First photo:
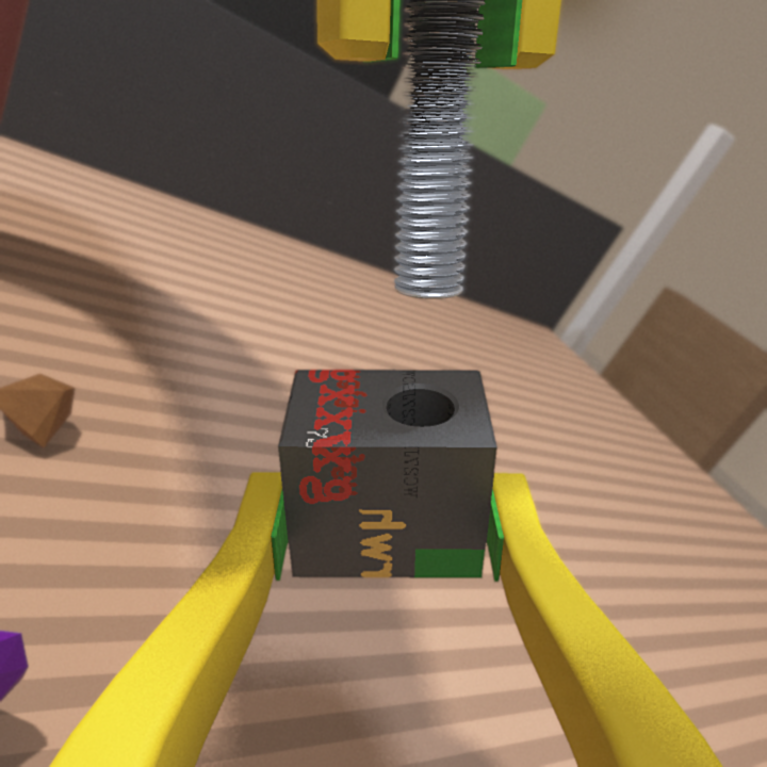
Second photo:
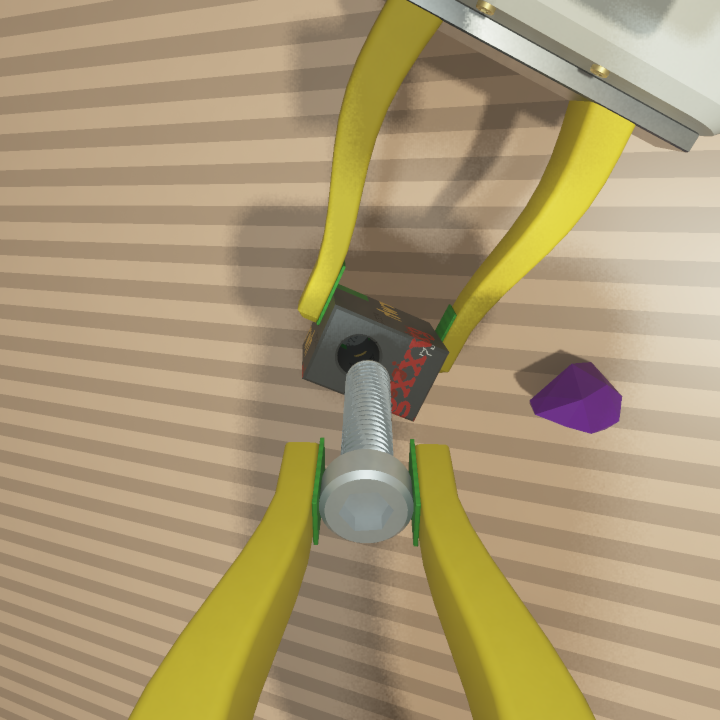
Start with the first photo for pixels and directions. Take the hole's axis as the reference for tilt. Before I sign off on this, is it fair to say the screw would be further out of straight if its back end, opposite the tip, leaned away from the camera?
Yes
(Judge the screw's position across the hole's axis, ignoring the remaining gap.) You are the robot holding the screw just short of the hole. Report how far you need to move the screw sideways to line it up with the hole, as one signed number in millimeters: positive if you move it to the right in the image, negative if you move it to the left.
-0.6 mm
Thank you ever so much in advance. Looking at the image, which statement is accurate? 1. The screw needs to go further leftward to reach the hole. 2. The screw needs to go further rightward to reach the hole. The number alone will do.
1
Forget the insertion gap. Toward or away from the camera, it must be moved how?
Away from the camera
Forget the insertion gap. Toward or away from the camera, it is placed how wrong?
Too much toward the camera
